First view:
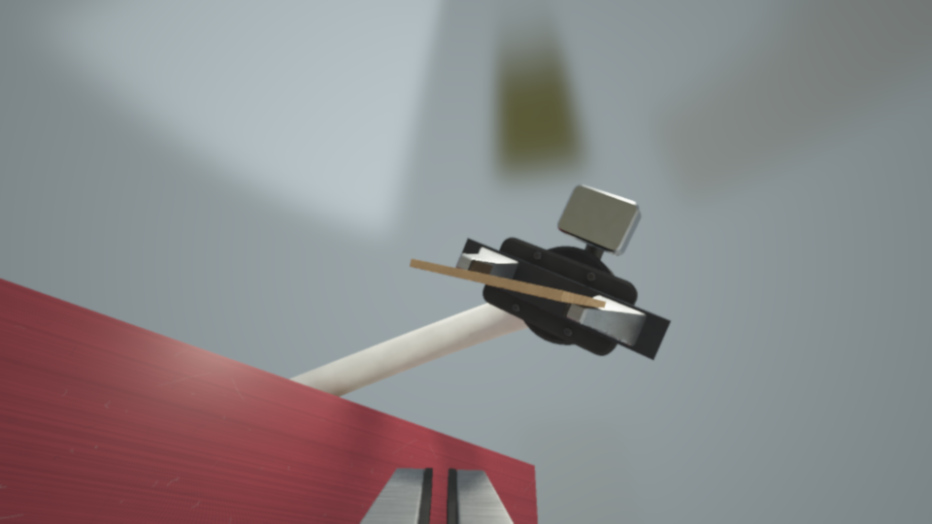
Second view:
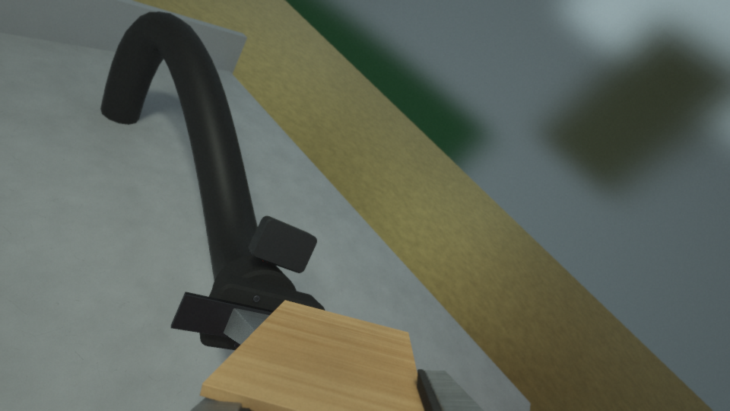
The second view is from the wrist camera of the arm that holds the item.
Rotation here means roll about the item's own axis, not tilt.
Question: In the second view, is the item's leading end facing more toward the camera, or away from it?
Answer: Away

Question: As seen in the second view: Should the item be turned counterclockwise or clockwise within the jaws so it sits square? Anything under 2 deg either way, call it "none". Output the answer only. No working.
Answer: Counterclockwise

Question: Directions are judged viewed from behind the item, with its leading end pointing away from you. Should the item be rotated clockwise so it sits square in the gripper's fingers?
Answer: No

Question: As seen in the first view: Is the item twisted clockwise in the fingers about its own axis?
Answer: No
